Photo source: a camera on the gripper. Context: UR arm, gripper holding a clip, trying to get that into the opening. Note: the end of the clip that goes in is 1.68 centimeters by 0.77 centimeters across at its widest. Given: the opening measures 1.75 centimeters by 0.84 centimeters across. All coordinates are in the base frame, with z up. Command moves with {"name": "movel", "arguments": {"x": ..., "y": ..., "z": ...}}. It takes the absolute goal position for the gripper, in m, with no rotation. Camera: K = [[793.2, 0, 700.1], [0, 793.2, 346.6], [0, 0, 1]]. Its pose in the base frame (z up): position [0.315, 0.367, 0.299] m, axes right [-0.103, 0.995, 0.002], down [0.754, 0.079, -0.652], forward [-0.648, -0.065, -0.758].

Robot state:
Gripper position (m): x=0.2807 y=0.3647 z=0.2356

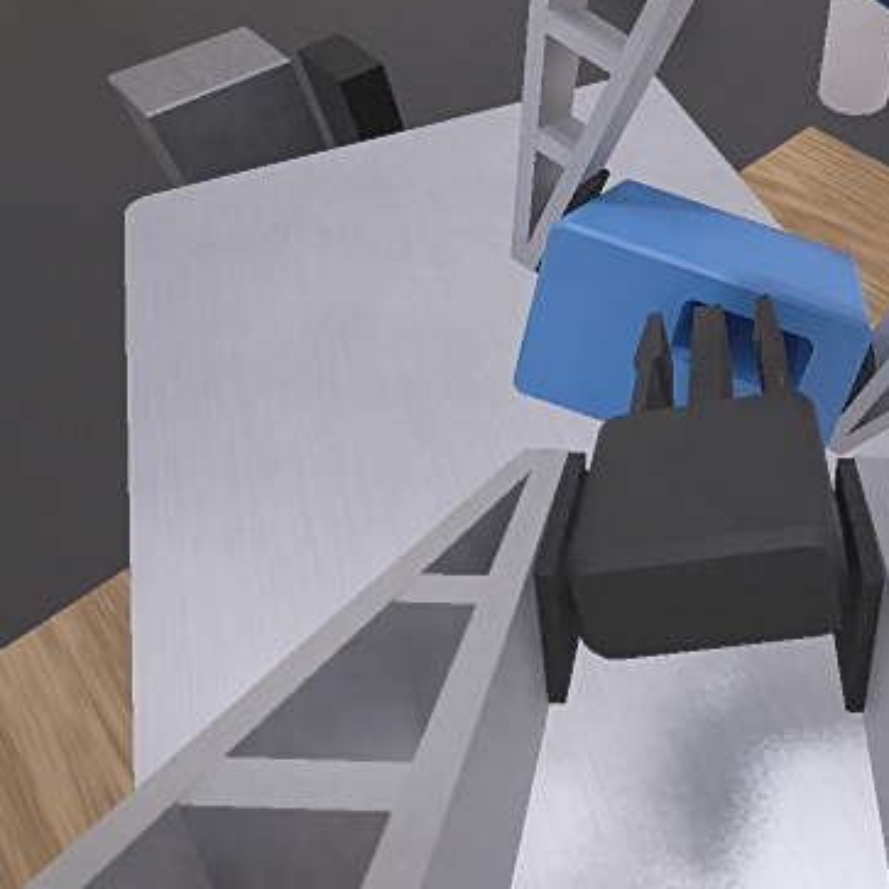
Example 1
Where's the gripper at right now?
x=0.2807 y=0.3647 z=0.2356
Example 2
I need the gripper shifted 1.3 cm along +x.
{"name": "movel", "arguments": {"x": 0.2937, "y": 0.3647, "z": 0.2356}}
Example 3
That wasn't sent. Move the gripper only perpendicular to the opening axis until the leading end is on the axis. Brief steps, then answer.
Now at x=0.2807 y=0.3647 z=0.2356
Move by x=0.0015 y=0.0034 z=-0.0024
x: 0.2807 + 0.0015 = 0.2822
y: 0.3647 + 0.0034 = 0.3681
z: 0.2356 - 0.0024 = 0.2332
=> {"name": "movel", "arguments": {"x": 0.2822, "y": 0.3681, "z": 0.2332}}
